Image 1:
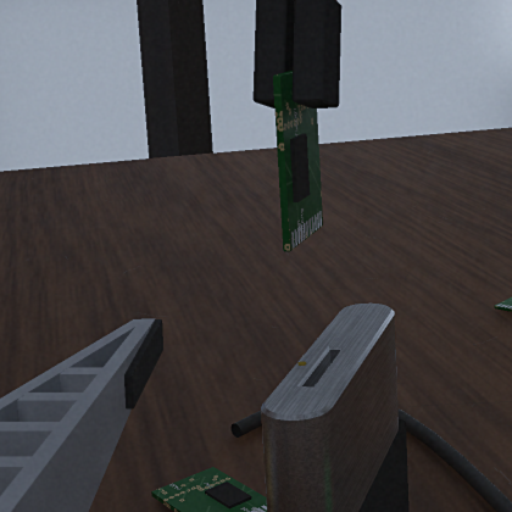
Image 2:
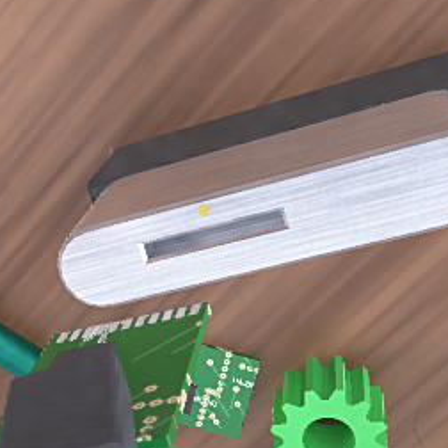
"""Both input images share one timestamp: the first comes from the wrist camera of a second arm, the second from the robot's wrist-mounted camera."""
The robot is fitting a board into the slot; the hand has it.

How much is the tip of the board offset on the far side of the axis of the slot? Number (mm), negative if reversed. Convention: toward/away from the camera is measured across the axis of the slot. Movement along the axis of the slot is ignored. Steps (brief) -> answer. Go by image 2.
Image 2: leading end at [130, 323], slot at [212, 236]
Image 1: leading end at [304, 238], slot at [321, 365]
Let g be the gap along the axis, d the offset away from image 2's camera, and s the offset to the right in image 2
s ≈ -6.6 mm
In image 2 it looks 15.6 mm out along the axis: 0.33 g + 0.94 d + 0.06 s = 15.6
In image 1 it looks 28.2 mm out along the axis: 0.93 g - 0.3 d + 0.2 s = 28.2
Solving: g = 33.4 mm, d = 5.3 mm
Answer: 5.3
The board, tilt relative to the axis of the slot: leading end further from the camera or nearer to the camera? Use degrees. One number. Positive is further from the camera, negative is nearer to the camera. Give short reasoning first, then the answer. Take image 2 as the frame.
Leading end at [130, 323]
10 mm back along its center line: [116, 352]
If it were straight, that would be at [116, 352]
The difference has a component of 0.2 px nearer to the camera
At about 6.6 px/mm, that's 0.2 / 6.6 = 0.0 mm
Its tail end leans asin(0.0 / 10) = 0° that way
Answer: 0
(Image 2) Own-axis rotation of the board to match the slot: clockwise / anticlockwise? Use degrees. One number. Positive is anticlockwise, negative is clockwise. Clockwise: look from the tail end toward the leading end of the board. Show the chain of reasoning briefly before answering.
Across its leading end, its midline runs from [55, 339] to [209, 306]
Matched to the slot, that would run from [56, 340] to [209, 305]
So it's rolled about 1° clockwise
Answer: 1
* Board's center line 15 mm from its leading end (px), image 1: [300, 172]
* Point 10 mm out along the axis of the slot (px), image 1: [319, 325]
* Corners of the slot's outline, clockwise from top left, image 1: [330, 347], [340, 347], [312, 385], [300, 385]
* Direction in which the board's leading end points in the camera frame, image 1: [0.04, 0.98, 0.17]
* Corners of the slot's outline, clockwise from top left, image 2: [142, 246], [280, 210], [284, 225], [147, 260]
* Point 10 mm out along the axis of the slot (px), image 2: [205, 255]
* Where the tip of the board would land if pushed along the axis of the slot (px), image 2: [165, 248]
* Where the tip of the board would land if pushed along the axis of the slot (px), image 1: [311, 378]
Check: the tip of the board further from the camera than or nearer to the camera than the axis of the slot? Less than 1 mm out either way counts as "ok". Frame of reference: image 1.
Nearer
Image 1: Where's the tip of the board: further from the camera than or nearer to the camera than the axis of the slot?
Nearer
